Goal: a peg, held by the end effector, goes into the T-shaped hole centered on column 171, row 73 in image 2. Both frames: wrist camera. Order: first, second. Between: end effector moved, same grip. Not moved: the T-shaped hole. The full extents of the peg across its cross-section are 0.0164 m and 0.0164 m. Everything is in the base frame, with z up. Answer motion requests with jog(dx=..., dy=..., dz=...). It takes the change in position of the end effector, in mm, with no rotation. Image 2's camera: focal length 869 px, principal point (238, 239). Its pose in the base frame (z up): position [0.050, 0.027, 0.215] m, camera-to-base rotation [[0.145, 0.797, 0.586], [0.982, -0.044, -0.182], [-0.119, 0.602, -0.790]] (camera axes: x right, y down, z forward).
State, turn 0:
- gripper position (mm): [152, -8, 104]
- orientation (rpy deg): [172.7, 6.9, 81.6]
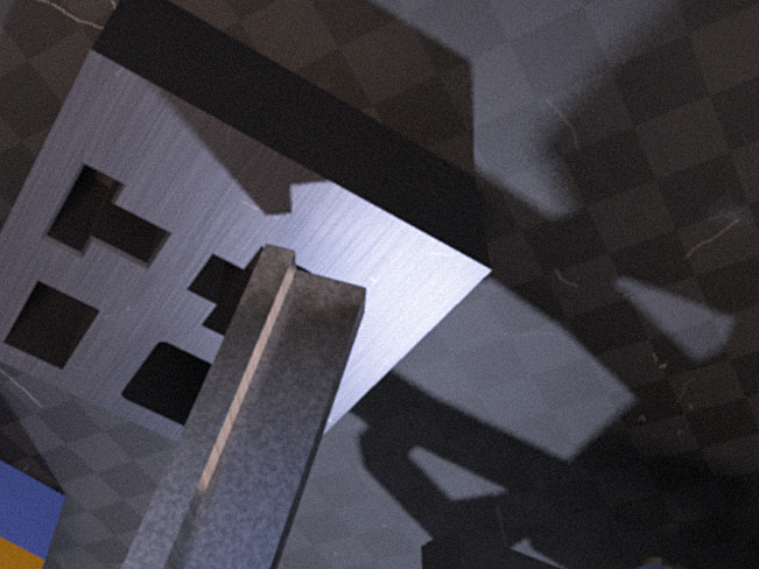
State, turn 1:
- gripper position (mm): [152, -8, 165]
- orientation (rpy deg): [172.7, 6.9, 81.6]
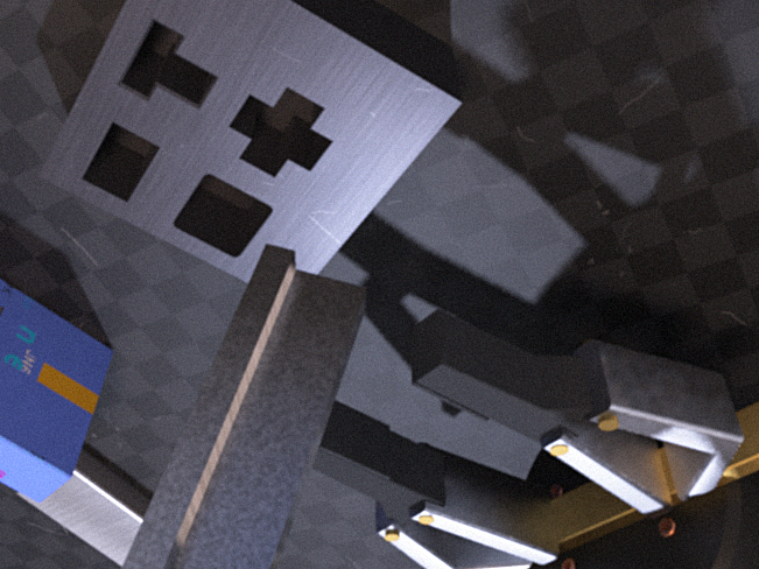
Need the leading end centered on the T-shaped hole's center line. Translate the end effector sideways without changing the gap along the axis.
jog(dx=-3, dy=-38, dz=0)

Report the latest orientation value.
[172.7, 6.9, 81.6]

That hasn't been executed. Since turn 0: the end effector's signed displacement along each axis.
[0, 0, 61]

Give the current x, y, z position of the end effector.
[152, -8, 165]
